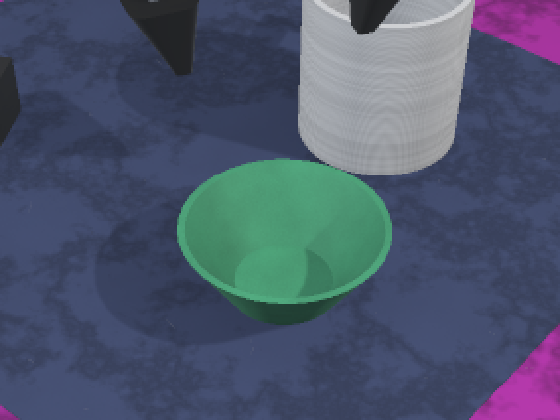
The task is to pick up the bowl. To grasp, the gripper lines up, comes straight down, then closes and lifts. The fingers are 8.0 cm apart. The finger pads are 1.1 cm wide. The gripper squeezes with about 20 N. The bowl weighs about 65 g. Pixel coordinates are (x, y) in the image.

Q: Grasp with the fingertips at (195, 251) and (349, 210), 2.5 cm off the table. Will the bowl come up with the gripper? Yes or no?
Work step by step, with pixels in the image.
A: Way in: a finger hits the bowl at (182, 228).
Answer: No
